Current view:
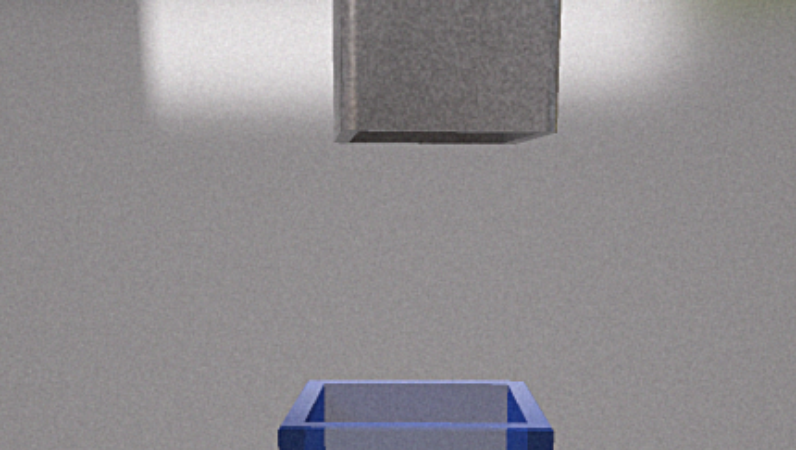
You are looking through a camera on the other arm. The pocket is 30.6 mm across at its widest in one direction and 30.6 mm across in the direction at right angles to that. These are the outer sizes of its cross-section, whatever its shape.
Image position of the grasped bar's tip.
[437, 137]

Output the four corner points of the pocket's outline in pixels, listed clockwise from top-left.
[324, 383], [507, 383], [528, 423], [303, 421]

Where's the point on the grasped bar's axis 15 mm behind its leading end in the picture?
[438, 31]

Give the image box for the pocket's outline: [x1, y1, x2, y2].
[303, 383, 528, 423]

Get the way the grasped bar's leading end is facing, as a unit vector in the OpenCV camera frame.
[0.00, 0.97, 0.22]

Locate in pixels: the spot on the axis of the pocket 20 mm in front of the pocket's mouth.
[416, 267]

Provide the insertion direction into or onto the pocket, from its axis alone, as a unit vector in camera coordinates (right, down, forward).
[0.00, 0.97, 0.22]

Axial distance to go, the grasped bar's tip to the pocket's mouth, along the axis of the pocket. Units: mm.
38.8 mm

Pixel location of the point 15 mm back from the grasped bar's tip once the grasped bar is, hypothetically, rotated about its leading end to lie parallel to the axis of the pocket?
[438, 31]

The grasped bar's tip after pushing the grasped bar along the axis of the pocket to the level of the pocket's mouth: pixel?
[434, 392]

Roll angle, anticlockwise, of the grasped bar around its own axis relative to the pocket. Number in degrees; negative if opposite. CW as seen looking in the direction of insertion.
7

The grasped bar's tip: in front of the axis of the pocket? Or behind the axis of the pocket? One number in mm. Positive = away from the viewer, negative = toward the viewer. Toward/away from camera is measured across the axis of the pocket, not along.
7.4

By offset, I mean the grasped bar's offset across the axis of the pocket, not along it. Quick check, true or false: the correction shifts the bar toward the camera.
True

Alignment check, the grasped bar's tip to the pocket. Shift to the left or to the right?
left

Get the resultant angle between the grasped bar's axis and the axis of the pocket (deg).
0 deg
